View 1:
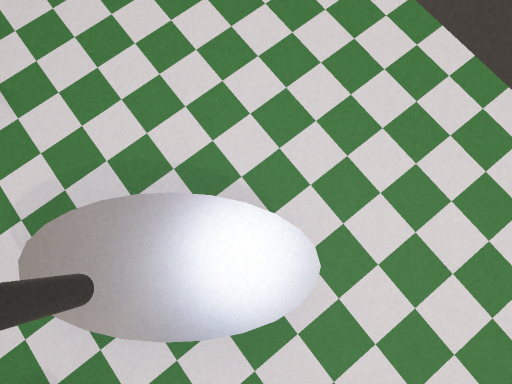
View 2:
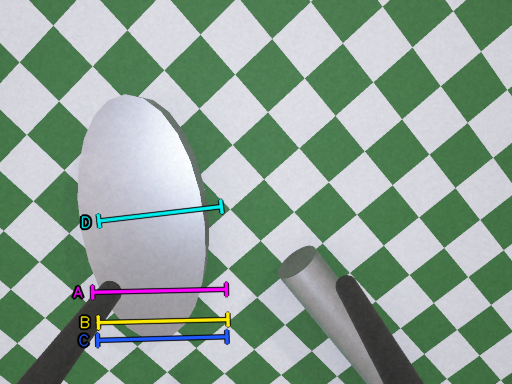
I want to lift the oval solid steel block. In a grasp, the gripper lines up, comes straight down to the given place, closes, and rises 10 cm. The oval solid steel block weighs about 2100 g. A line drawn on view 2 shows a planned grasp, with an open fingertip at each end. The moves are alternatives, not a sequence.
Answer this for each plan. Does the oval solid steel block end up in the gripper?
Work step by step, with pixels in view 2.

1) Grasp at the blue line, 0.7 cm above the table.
Open fingertips: [97, 340] and [226, 336]
Way in: clear.
Between the pads: nothing. They close 0.5 cm to the side of it.
Answer: No.

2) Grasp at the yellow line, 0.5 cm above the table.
Open fingertips: [98, 322] and [227, 319]
Way in: clear.
The fingers overlap it by 1.9 cm from their tips.
They meet a corner or a slope.
That's too steep for friction to hold.
Answer: No.
